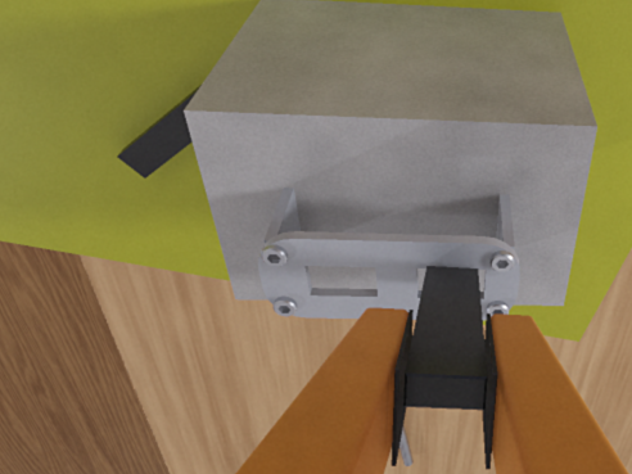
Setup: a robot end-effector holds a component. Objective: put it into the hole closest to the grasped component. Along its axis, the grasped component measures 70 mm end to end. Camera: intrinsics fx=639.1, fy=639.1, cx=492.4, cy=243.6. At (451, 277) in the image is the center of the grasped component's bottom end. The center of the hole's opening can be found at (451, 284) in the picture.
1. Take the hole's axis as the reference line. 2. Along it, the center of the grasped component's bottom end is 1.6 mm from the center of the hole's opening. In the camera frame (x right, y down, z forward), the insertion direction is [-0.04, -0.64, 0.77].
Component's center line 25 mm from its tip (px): (450, 307)
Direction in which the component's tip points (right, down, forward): [-0.05, -0.23, 0.97]
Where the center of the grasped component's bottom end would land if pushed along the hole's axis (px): (452, 274)

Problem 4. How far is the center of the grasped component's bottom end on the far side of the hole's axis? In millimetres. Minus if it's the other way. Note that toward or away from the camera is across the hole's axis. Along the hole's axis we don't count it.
-3.9

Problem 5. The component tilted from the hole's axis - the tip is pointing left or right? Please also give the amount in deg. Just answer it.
1° right

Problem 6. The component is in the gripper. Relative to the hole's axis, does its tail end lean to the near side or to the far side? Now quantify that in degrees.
26° to the near side

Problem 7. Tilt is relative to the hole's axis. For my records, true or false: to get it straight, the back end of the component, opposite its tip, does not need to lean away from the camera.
False
